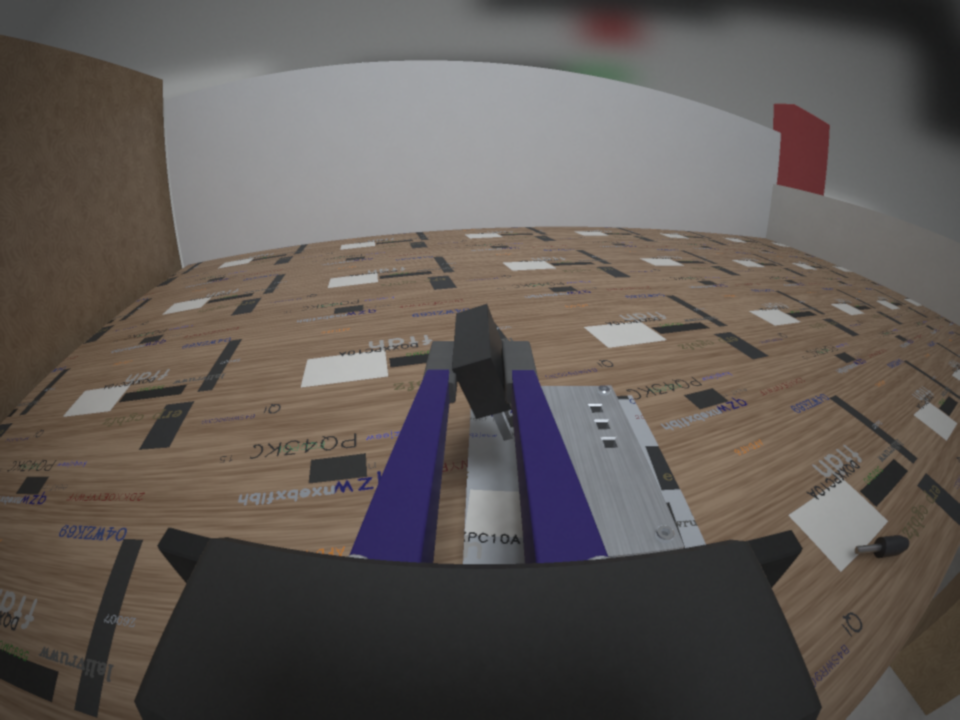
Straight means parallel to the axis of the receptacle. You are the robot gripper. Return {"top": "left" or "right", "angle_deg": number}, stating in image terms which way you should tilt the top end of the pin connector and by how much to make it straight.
{"top": "right", "angle_deg": 17.1}
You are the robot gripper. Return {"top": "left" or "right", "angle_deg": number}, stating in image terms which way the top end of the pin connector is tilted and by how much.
{"top": "left", "angle_deg": 17.1}
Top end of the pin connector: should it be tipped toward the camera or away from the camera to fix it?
away
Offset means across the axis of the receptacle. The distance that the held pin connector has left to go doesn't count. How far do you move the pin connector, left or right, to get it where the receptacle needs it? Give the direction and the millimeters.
41 mm right
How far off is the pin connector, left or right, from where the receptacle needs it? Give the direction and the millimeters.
41 mm left
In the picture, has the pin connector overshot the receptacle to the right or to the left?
It has overshot to the left.
